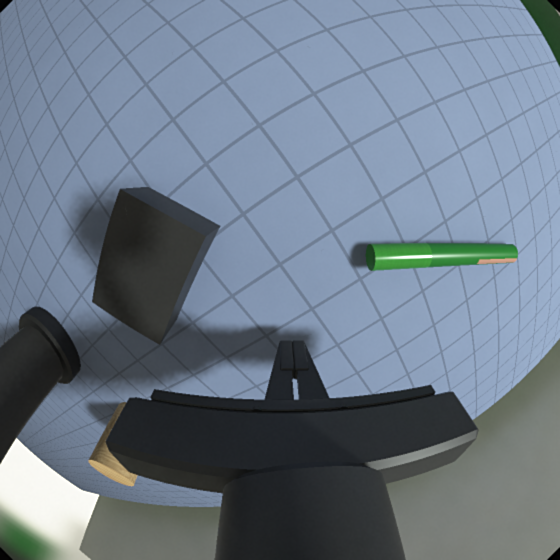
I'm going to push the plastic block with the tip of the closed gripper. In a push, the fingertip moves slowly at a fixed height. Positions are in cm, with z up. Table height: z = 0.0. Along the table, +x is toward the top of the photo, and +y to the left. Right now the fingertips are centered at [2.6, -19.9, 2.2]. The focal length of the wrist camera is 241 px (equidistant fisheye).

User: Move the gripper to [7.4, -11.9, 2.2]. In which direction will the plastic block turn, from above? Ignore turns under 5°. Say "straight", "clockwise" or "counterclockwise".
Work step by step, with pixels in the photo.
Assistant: The push goes from [291, 345] to [150, 271].
In the photo, it goes mostly left.
The center of mass is at [149, 265]. Projected to the push's height, it's at [144, 268].
The push's line passes through the center of mass.
Pushing left, through the center of mass, slides it with almost no turn.
Answer: straight

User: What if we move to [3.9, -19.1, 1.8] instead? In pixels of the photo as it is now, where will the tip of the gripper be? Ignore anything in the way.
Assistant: [278, 325]

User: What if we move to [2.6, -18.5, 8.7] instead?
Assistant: [264, 440]

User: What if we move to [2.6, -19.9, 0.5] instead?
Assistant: [290, 330]
